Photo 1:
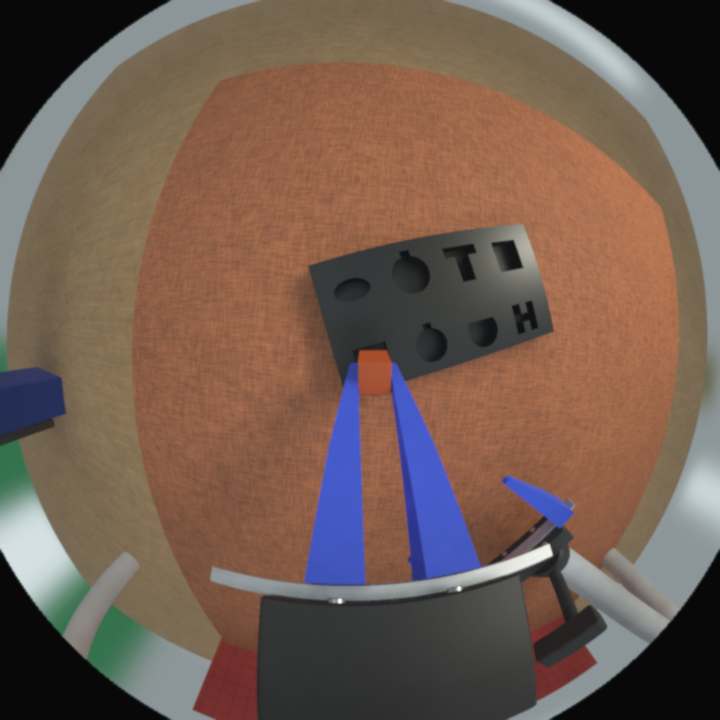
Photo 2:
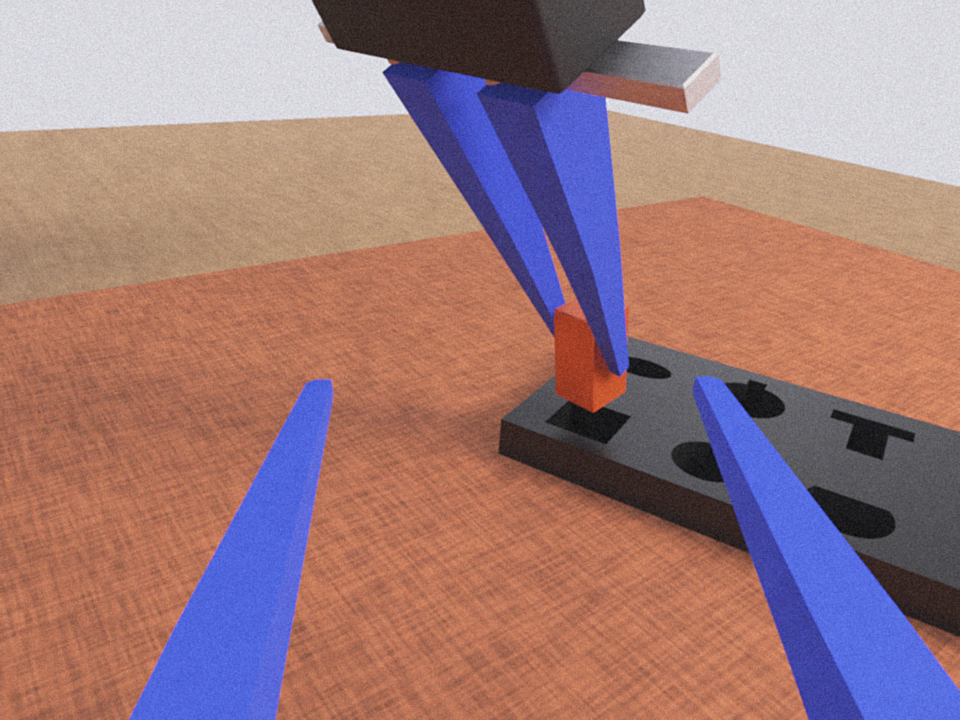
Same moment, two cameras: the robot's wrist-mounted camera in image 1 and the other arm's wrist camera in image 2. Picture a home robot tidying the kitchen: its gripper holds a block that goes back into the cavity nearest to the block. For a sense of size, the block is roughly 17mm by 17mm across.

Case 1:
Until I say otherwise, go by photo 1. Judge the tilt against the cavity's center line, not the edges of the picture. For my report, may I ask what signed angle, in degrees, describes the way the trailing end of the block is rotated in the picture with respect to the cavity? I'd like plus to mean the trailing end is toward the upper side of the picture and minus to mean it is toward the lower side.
-8°

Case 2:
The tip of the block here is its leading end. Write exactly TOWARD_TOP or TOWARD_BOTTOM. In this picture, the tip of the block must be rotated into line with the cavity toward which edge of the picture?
TOWARD_BOTTOM

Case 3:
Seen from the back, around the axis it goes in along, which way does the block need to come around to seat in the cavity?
Counterclockwise

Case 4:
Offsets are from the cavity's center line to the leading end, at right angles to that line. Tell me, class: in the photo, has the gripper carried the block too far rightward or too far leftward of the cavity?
It has carried it too far leftward.

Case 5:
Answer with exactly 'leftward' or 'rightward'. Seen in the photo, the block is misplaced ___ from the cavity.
leftward

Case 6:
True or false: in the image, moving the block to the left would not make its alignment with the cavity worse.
False

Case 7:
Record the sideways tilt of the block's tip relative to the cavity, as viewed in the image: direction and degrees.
Right, 2°

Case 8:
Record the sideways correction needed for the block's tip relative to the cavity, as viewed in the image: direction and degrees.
Left, 2°

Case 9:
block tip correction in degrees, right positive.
-2
